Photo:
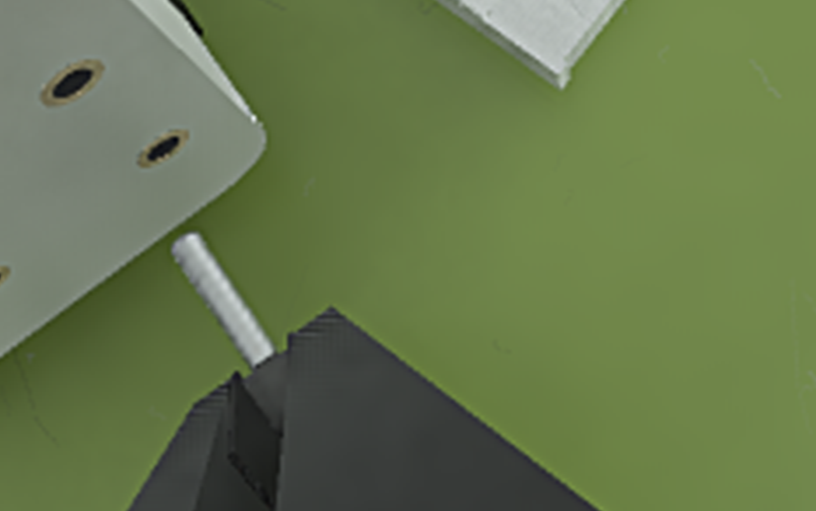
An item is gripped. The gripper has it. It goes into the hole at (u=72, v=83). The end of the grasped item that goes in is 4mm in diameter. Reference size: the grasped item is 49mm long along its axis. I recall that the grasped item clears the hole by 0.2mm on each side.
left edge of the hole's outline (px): [53, 95]
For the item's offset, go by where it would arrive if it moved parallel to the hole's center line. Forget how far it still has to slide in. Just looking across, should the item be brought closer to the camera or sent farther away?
closer
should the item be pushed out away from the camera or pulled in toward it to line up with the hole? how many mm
pulled in toward the camera, 35.5 mm
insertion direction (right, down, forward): [-0.54, -0.79, 0.29]
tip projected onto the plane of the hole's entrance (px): [150, 191]
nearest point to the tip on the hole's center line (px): [110, 141]
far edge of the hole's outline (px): [77, 91]
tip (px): [182, 239]
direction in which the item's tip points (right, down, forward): [-0.56, -0.81, 0.19]
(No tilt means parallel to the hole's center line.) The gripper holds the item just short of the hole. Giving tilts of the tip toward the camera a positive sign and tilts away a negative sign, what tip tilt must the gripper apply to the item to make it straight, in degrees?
-6°
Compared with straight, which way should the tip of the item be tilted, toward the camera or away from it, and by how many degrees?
Away from the camera, 6°
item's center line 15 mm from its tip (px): [253, 343]
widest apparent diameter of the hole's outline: 46 px
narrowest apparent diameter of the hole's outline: 21 px
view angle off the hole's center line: 63°
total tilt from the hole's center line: 6°
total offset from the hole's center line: 35.5 mm
